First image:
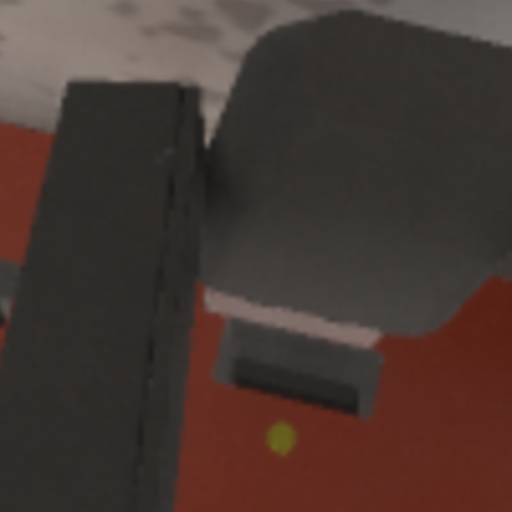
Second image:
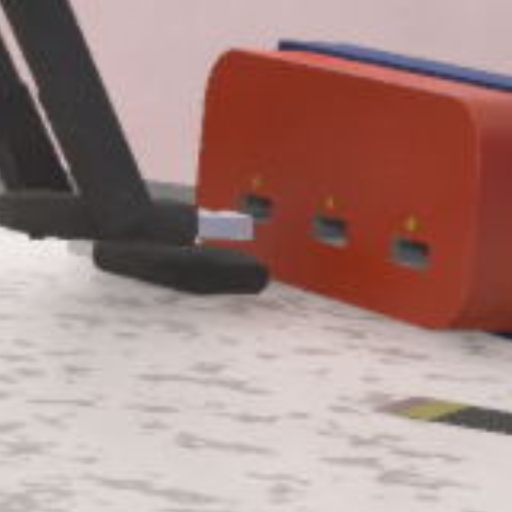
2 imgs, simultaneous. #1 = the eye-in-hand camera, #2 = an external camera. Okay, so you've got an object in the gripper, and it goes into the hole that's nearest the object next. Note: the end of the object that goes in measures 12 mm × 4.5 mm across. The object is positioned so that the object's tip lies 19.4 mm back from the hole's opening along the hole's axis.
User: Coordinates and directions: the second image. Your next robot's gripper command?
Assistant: Tilt the object's tail end 10° toward the camera, pivoting on its tip. Roll it 3° clockwise, as seen from its tail end. Then slide it straight in.
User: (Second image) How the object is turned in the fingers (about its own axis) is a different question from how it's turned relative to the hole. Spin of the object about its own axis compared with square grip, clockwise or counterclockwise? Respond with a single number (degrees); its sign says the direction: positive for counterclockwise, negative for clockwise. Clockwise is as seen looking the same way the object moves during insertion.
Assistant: -9
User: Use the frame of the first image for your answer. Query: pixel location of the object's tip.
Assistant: (292, 296)
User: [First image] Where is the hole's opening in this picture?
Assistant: (298, 366)
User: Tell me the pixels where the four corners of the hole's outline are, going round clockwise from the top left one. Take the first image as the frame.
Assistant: (227, 314), (385, 352), (371, 420), (210, 380)
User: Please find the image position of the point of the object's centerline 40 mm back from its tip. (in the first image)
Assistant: (402, 125)
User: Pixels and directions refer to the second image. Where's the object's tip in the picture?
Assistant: (243, 226)
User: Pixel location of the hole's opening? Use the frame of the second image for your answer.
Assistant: (329, 229)
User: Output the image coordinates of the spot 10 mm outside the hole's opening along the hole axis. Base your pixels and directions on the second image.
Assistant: (285, 228)
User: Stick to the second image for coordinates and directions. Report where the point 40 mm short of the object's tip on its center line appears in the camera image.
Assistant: (42, 214)
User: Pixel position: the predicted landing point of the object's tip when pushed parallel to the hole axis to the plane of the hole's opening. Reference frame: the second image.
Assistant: (329, 228)
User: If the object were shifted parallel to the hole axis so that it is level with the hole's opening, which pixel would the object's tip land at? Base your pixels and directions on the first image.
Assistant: (297, 369)
